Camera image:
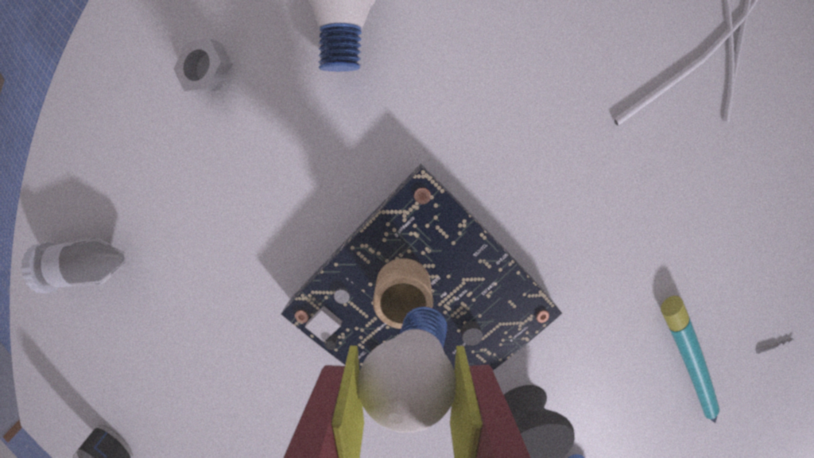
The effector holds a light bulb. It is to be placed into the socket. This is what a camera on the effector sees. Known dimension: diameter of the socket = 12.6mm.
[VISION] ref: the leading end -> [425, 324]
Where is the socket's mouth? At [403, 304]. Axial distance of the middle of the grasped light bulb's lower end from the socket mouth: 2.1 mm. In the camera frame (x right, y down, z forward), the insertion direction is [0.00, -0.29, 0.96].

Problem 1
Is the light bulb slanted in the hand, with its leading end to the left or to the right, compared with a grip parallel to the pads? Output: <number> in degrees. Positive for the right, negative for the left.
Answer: 12
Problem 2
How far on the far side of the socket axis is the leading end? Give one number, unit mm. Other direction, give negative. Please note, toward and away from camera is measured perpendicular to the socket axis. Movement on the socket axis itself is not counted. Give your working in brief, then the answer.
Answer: Leading end at [425, 324], socket at [403, 304]
Gap along the axis ≈ 2.1 mm
Pushed straight in, it lands at [425, 320]
Its miss has a component of 17.5 px further from the camera
Scale that way ≈ 3.16 px/mm
Offset = 17.5 / 3.16 = 5.5 mm
Final answer: 5.5
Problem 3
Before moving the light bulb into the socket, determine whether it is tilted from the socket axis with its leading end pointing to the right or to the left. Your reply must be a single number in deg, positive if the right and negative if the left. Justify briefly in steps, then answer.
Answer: Leading end at [425, 324]
30 mm back along its center line: [402, 399]
If it were straight, that would be at [432, 401]
The difference has a component of 30.4 px to the left
At about 5.0 px/mm, that's 30.4 / 5.0 = 6.1 mm
Its tail end leans asin(6.1 / 30) = 12° that way, so its leading end points to the right
Final answer: 12
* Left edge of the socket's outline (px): [379, 304]
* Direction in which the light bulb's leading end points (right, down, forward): [0.20, -0.28, 0.94]
